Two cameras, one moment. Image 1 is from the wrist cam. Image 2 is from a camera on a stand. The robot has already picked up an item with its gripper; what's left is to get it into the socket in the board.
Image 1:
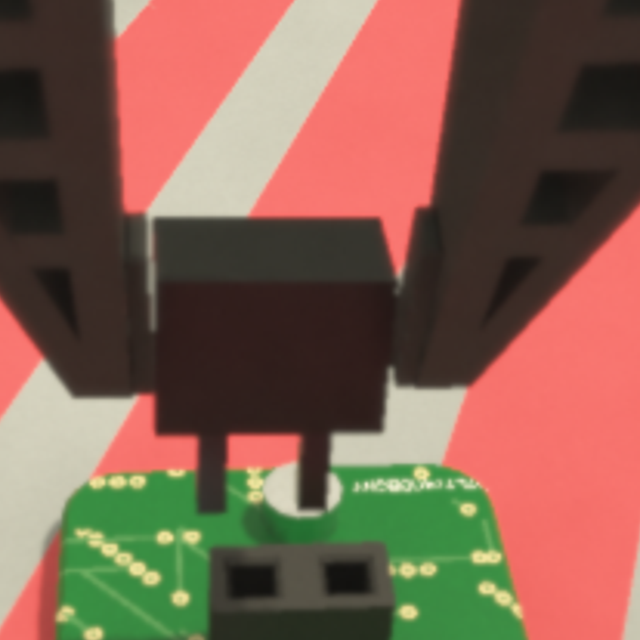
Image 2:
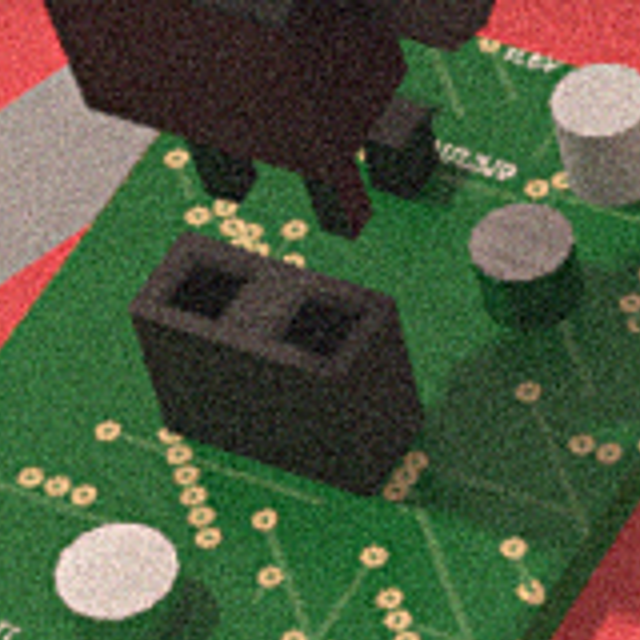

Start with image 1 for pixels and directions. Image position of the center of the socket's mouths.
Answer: (301, 575)

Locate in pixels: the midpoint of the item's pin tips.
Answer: (260, 503)

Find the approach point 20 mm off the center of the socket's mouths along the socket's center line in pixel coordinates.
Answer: (312, 395)

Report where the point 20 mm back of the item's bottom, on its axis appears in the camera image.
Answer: (270, 289)

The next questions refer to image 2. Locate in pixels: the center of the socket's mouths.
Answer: (261, 304)

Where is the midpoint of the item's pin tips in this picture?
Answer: (290, 203)

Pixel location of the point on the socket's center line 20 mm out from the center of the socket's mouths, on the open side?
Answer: (194, 66)

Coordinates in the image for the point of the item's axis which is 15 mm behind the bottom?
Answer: (226, 34)

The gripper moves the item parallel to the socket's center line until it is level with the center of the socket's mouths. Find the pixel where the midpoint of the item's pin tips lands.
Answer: (319, 312)

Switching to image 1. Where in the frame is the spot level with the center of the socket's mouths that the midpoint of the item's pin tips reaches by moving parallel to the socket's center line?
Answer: (257, 583)

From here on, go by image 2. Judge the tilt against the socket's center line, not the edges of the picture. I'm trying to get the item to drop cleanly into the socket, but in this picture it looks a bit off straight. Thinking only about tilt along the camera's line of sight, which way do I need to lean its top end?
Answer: Away from the camera

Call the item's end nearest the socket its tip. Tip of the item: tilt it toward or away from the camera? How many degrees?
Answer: Toward, 3°

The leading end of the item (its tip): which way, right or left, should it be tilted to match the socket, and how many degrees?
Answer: Left, 4°

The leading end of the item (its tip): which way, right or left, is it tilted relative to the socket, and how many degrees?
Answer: Right, 4°

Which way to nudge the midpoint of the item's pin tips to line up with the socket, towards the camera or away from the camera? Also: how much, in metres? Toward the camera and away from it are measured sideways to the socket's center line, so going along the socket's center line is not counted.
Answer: away, 0.0018 m

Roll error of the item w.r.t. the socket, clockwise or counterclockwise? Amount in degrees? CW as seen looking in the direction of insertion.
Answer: 0°

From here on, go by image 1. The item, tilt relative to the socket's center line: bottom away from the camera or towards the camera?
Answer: towards

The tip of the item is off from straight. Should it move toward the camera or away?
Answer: away

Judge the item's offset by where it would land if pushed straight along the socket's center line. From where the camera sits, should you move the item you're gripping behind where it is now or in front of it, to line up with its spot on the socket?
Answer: Behind

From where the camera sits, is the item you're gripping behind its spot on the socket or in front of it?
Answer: In front
